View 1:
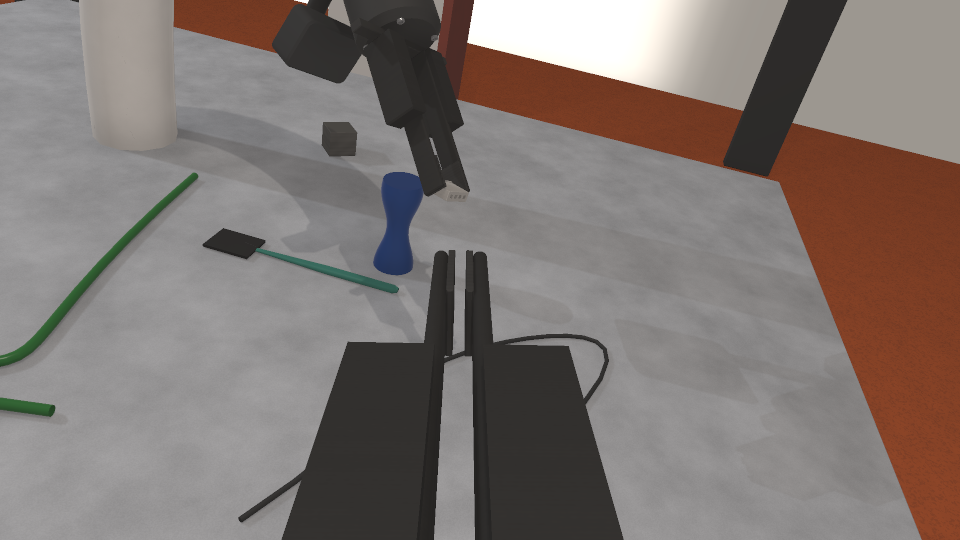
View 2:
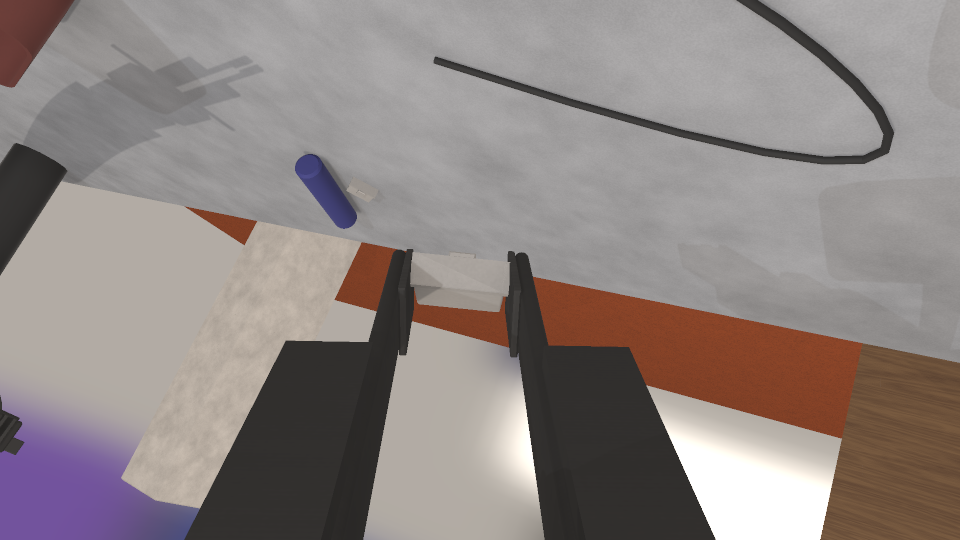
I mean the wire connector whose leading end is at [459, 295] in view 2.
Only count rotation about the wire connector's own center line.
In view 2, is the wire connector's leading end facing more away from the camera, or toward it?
away
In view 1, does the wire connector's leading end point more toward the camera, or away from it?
toward
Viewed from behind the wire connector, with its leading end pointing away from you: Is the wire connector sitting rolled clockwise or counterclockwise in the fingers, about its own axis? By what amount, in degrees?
clockwise, 5°
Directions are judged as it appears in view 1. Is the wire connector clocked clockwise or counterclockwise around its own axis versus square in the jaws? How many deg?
counterclockwise, 5°
